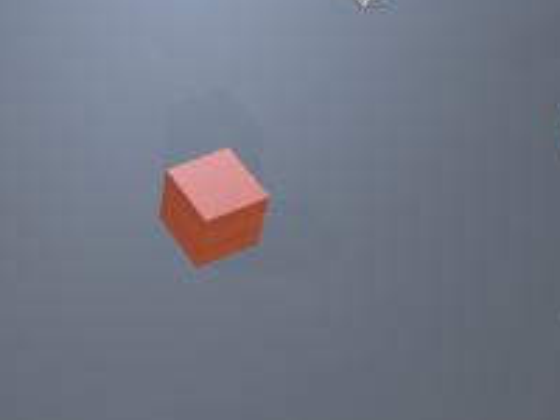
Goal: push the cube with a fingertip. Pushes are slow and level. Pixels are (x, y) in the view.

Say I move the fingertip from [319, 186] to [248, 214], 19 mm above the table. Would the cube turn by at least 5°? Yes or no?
Yes

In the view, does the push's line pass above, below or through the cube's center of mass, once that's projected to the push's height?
Below it

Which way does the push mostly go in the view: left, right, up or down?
left
